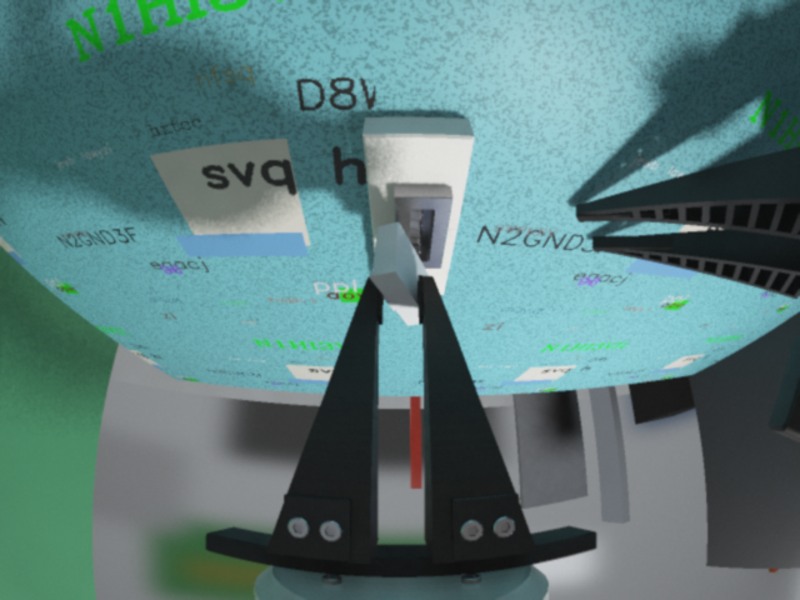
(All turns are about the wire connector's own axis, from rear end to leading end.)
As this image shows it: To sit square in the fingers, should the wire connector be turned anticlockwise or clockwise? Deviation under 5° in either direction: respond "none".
clockwise

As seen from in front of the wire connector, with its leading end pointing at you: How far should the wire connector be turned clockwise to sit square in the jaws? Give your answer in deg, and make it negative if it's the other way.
-22

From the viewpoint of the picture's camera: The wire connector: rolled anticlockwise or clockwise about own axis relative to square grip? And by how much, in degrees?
anticlockwise, 22°

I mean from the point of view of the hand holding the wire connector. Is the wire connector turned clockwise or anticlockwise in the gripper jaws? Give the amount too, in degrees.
anticlockwise, 22°
